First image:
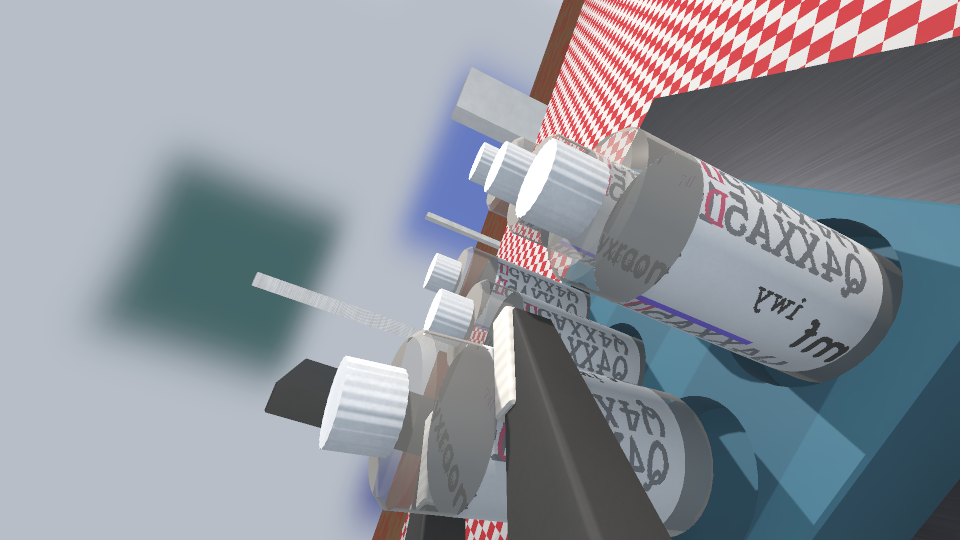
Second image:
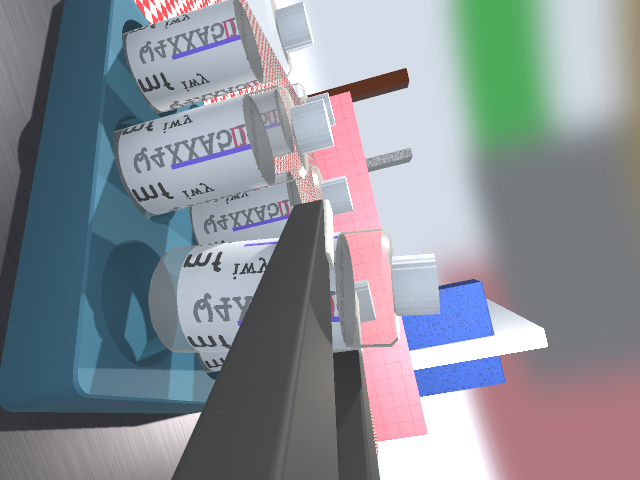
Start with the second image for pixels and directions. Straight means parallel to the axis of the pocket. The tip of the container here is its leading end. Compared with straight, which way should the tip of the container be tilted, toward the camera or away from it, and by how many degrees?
Toward the camera, 5°
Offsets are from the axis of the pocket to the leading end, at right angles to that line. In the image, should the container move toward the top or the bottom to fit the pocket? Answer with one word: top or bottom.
top
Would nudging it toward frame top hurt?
No
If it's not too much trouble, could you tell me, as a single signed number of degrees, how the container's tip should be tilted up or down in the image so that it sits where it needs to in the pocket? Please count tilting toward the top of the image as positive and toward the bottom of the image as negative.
-8°
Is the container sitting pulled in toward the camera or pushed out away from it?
Pushed out away from the camera, 2 mm.
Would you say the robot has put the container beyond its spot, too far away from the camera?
Yes
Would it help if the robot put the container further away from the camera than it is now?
No
